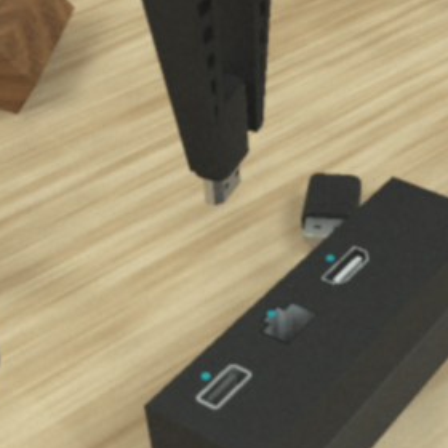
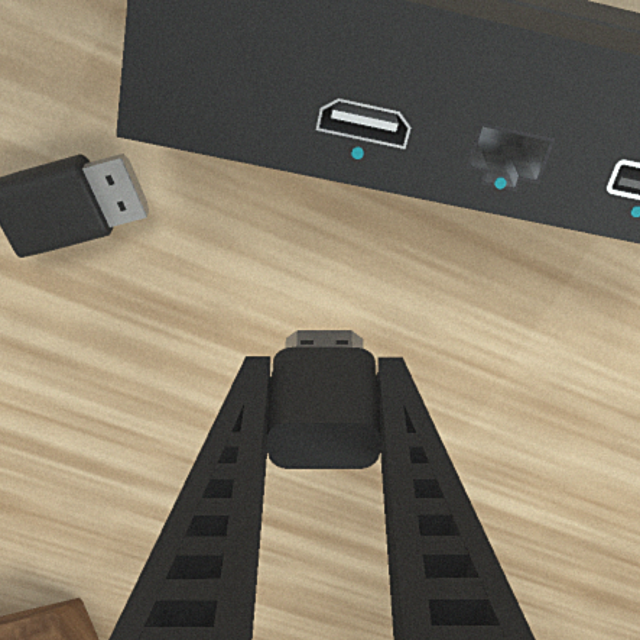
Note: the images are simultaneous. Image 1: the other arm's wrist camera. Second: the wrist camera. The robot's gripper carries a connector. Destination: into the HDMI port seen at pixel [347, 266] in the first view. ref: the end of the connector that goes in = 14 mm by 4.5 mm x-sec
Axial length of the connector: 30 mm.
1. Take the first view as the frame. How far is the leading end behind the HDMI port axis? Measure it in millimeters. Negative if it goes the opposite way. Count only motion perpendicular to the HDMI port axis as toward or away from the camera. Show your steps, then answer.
The first view: leading end at (225, 191), HDMI port at (347, 266)
The second view: leading end at (324, 339), HDMI port at (364, 122)
Let g be the gap along the axis, d the offset away from the first view's camera, and s the offset to the right in the first view
s ≈ -30.8 mm
In the first view it looks 19.9 mm out along the axis: 0.77 g + 0.64 d + 0.04 s = 19.9
In the second view it looks -11.4 mm across the axis (right is positive): -0.95 d - 0.31 s = -11.4
Solving: g = 9.1 mm, d = 22.1 mm
So: 22.1
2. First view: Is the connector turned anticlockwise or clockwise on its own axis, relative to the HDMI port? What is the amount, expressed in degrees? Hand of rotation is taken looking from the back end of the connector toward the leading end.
Anticlockwise, 12 degrees
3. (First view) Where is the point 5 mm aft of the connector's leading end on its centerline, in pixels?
(223, 175)
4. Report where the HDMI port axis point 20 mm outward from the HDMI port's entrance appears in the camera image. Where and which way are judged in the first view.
(347, 203)
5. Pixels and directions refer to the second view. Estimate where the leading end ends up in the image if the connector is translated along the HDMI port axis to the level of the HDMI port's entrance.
(324, 313)
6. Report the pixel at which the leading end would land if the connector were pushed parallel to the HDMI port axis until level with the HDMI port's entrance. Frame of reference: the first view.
(227, 219)
